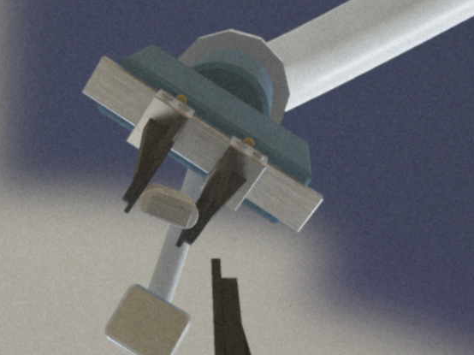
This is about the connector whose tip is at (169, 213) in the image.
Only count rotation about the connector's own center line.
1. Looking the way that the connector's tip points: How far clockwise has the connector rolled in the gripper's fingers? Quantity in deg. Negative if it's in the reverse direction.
13
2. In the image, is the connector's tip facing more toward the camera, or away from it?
Toward
